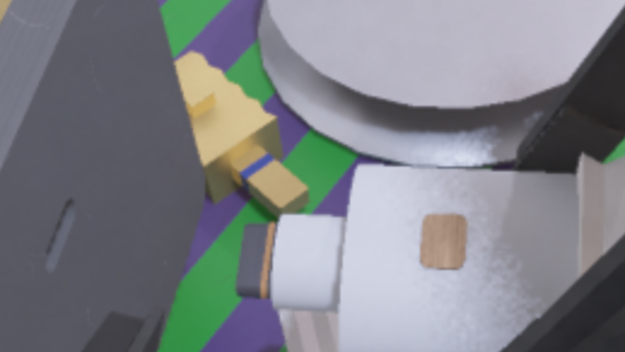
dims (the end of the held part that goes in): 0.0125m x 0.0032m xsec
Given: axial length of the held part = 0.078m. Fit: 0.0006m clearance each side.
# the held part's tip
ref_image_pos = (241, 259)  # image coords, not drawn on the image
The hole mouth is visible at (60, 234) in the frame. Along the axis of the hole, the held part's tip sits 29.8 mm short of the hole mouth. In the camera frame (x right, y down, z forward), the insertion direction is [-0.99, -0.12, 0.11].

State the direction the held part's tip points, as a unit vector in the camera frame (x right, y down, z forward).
[-1.00, -0.06, 0.08]

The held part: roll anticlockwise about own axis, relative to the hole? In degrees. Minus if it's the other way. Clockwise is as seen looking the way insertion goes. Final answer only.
10

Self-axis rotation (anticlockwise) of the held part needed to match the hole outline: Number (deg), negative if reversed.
-10

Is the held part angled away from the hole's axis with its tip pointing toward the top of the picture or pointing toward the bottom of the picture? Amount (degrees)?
3° down

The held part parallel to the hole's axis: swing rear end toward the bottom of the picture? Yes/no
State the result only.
yes

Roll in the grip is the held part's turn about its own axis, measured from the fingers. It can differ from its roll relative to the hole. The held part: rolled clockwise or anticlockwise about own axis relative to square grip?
anticlockwise

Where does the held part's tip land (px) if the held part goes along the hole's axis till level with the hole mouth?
(56, 239)

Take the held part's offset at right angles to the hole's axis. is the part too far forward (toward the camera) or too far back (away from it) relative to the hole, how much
too far forward, 1 mm

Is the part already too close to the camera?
Yes

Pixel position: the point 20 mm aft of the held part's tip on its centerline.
(371, 266)

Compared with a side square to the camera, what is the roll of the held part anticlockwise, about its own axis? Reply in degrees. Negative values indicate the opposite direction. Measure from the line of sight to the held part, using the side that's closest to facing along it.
-26

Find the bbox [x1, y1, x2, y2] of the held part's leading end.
[234, 221, 248, 298]

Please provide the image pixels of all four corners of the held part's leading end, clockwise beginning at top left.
(244, 221), (248, 230), (238, 298), (234, 289)

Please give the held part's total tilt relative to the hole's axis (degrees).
4
